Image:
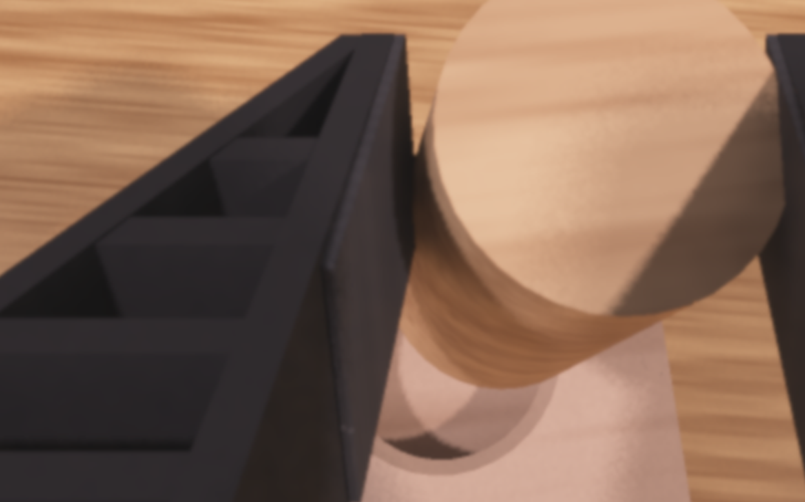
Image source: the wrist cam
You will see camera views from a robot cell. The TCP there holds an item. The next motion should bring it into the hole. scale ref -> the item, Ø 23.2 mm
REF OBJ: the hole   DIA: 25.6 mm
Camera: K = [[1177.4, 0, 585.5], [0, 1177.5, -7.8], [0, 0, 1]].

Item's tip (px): (503, 266)
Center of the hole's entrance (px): (444, 350)
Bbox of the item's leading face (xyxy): [384, 152, 617, 389]
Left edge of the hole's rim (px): (343, 349)
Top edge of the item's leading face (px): (508, 152)
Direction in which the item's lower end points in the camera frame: [-0.22, 0.39, 0.89]
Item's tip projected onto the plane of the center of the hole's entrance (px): (505, 345)
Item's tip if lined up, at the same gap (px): (425, 272)
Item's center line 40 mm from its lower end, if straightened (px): (500, 113)
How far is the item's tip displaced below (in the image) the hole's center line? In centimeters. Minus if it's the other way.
-0.1
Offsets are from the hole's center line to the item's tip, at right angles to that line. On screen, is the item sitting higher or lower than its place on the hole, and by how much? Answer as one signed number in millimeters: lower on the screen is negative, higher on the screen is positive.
+1 mm
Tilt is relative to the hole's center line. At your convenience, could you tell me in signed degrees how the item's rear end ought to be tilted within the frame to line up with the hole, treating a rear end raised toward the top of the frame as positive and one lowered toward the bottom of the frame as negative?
+4°
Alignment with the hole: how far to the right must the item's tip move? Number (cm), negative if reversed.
-0.8
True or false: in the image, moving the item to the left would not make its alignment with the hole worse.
True
